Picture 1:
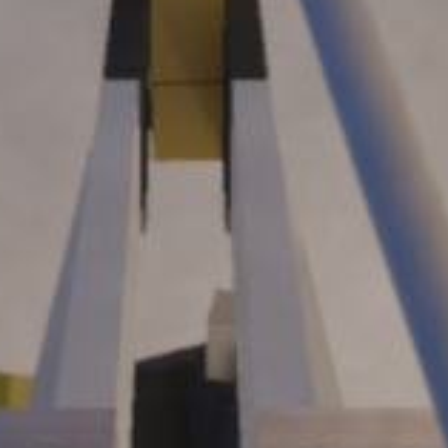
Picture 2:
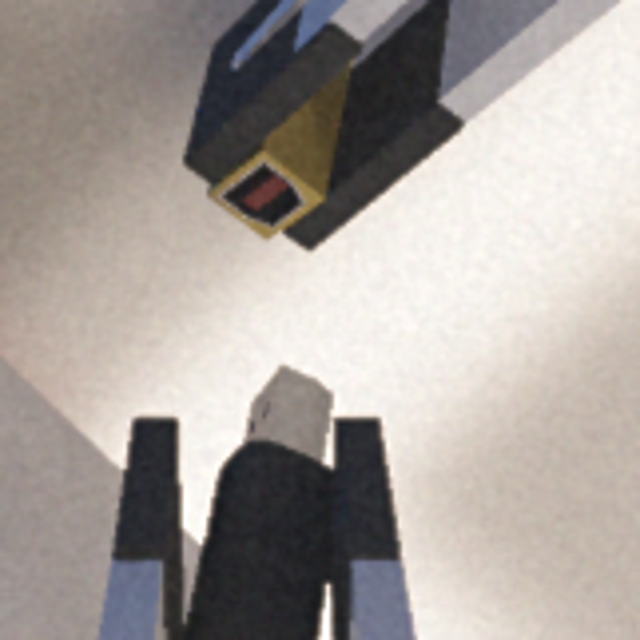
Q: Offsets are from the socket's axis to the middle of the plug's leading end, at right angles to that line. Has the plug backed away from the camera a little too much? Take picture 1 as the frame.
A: No
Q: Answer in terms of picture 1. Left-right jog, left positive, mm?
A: 8 mm
